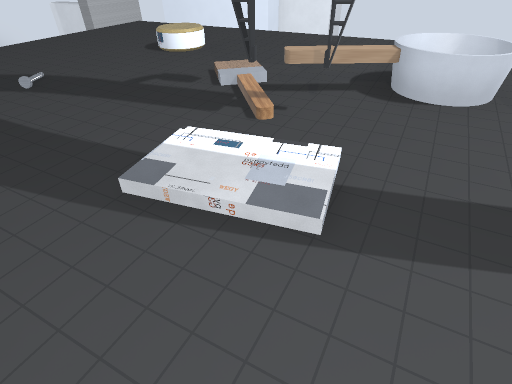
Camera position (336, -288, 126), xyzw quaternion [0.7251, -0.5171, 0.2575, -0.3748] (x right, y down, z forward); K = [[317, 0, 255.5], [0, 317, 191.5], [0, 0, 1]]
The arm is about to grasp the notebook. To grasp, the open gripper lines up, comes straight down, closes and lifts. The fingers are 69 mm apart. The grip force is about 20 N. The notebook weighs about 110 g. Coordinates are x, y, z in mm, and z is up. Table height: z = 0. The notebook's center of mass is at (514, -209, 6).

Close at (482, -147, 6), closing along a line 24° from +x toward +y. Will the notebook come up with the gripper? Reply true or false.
false
